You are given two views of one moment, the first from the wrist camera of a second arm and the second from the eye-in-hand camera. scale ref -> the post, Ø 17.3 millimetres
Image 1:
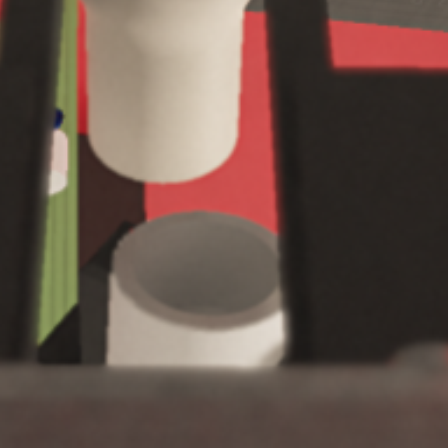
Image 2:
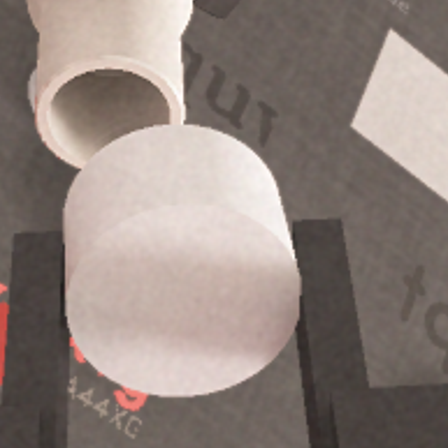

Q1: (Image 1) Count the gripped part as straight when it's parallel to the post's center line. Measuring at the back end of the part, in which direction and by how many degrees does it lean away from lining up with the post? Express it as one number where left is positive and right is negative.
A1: +2°
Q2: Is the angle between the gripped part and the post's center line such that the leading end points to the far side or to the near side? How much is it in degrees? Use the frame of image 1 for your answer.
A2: Far side, 10 degrees
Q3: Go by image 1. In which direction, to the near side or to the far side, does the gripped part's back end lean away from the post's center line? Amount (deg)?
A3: Near side, 10 degrees
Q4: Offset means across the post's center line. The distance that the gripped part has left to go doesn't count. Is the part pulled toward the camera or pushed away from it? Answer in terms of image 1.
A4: pulled
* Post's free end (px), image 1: (162, 131)
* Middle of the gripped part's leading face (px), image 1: (206, 266)
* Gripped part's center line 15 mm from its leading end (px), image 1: (199, 362)
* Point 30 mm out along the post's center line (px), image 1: (161, 306)
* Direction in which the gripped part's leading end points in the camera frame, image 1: [0.06, -0.91, -0.40]
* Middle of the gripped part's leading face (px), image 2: (172, 218)
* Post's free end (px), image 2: (109, 118)
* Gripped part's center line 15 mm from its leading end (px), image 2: (184, 299)
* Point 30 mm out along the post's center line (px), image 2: (108, 301)
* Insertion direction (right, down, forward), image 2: [-0.06, -0.68, 0.73]
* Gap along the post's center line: 18.3 mm
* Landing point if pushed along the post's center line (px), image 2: (168, 113)
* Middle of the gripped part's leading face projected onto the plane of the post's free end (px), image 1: (210, 155)
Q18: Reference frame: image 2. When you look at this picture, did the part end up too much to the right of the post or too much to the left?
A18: right
